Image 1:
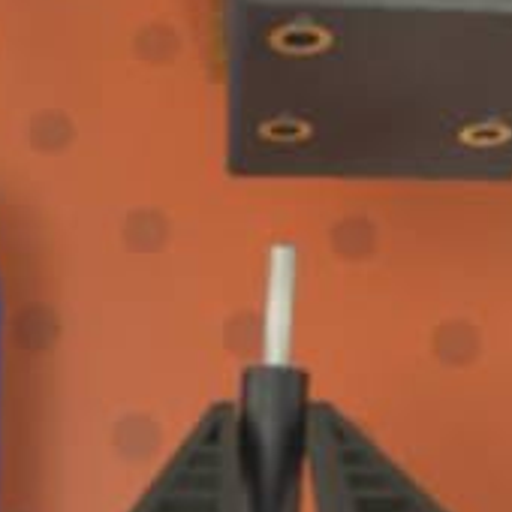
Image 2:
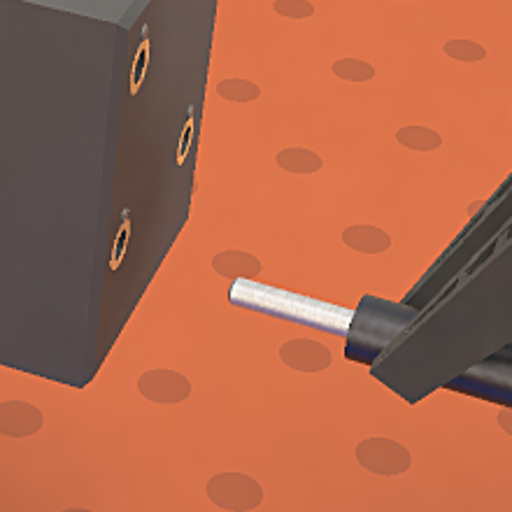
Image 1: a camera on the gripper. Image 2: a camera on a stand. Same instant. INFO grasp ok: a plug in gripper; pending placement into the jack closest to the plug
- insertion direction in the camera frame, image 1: [0.00, -0.97, 0.24]
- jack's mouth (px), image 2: (120, 244)
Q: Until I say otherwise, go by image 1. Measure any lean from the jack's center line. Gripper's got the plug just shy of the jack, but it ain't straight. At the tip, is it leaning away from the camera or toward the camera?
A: Away
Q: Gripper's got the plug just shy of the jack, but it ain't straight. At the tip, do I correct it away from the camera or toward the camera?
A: Toward
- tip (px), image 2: (231, 289)
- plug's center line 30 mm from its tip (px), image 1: (270, 460)
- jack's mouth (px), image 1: (284, 130)
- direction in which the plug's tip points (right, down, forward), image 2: [-0.88, -0.29, 0.37]
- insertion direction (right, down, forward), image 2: [-0.92, -0.28, 0.29]
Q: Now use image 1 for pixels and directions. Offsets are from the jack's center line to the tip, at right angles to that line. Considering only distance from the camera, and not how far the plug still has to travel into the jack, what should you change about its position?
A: Move it closer to the camera
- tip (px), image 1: (284, 247)
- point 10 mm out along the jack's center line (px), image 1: (285, 196)
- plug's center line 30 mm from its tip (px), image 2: (443, 351)
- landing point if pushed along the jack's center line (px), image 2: (118, 258)
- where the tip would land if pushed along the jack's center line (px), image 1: (282, 136)
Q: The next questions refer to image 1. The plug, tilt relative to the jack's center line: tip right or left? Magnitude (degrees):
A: right, 4 degrees
